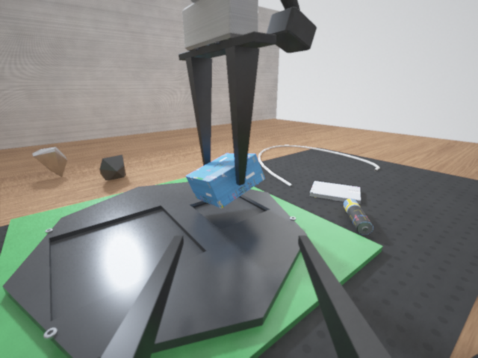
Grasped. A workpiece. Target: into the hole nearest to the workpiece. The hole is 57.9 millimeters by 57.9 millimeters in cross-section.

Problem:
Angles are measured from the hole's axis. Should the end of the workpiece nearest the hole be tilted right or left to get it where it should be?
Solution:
left
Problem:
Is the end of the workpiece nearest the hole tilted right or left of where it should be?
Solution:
right
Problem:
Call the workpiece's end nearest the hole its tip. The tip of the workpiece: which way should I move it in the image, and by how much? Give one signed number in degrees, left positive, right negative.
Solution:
20°
